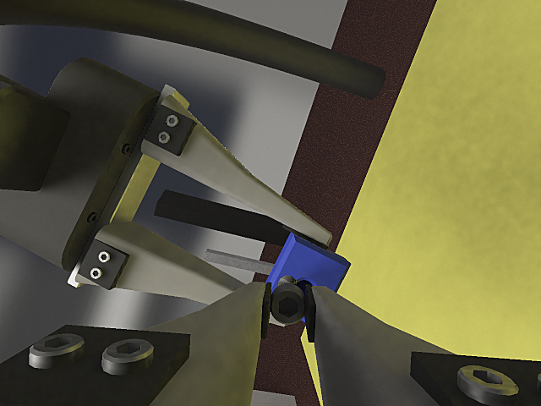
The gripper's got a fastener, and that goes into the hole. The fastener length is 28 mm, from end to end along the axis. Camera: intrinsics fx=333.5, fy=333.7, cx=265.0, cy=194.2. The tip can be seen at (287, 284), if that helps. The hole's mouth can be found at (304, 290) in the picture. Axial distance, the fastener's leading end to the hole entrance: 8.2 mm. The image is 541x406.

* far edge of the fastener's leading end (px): (289, 293)
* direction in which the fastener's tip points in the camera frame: [0.06, 0.00, 1.00]
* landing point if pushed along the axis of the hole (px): (286, 279)

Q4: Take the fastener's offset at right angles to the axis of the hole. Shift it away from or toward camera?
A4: Away

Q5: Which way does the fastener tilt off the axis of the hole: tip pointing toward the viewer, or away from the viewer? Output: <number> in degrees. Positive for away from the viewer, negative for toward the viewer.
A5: 1

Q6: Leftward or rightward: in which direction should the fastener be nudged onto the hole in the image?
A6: Rightward

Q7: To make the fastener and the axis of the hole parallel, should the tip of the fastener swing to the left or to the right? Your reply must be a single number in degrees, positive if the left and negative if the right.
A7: 2
